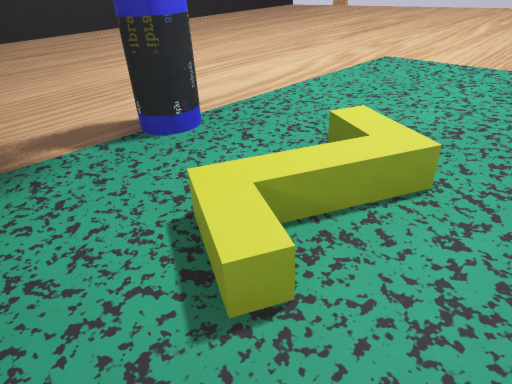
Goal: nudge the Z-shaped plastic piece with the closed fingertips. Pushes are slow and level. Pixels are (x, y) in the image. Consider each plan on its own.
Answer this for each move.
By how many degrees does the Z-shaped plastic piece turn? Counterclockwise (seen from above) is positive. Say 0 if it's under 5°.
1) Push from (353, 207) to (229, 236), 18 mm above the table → -9
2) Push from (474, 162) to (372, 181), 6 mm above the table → 0
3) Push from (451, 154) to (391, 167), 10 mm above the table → 0
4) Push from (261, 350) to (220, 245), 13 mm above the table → -12
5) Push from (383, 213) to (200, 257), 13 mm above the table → -14
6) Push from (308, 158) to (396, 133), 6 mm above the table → -18
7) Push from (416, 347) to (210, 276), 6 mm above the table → -13
